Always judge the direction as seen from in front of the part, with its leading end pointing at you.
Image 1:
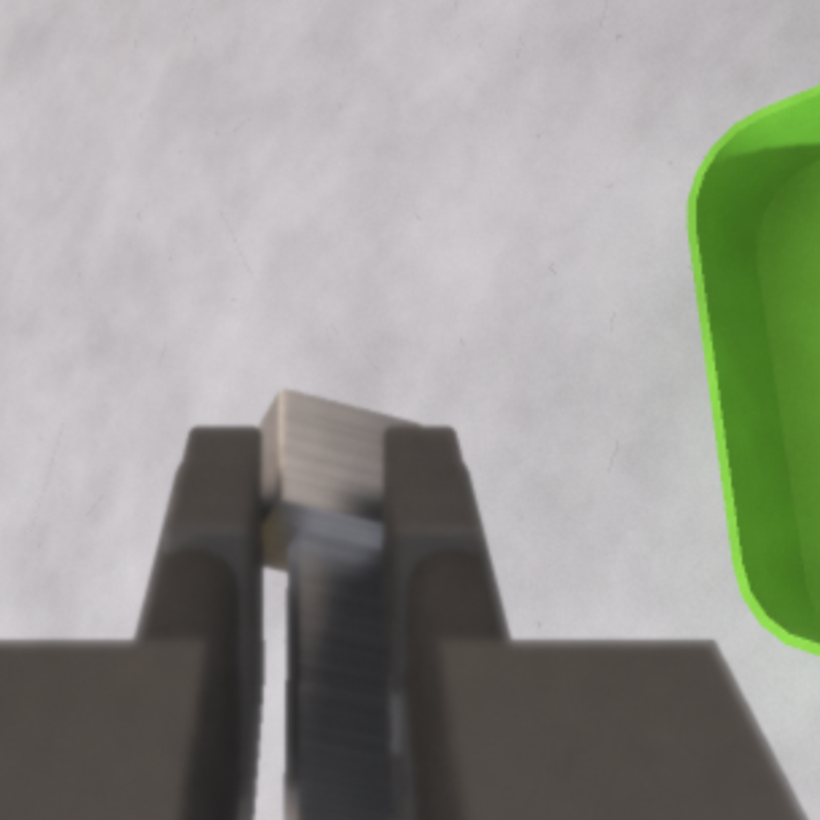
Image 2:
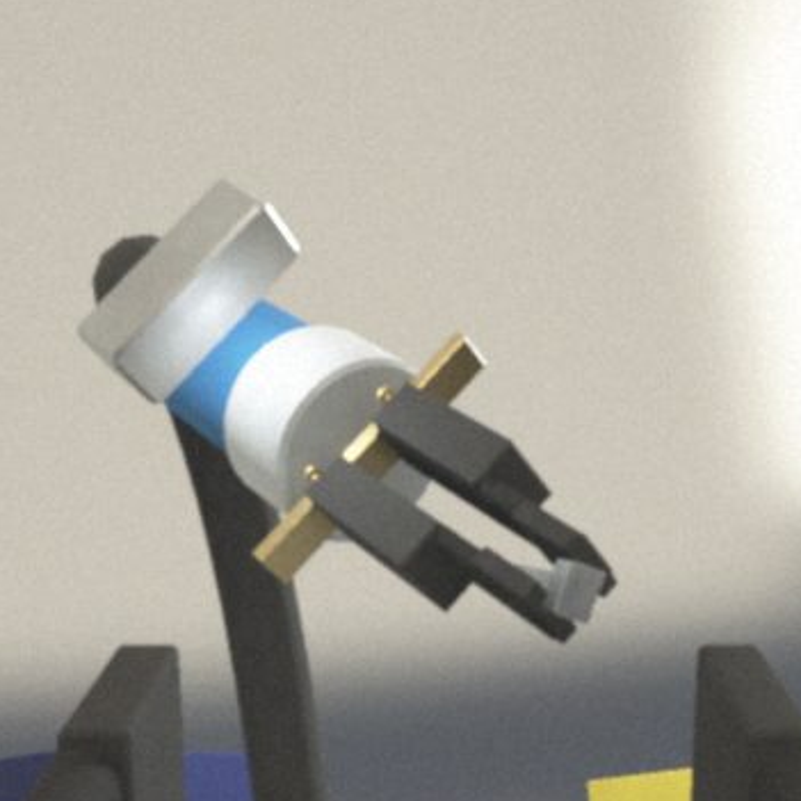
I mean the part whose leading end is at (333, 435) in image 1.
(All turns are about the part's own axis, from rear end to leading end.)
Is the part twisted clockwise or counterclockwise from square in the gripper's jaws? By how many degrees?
22.0 degrees counterclockwise
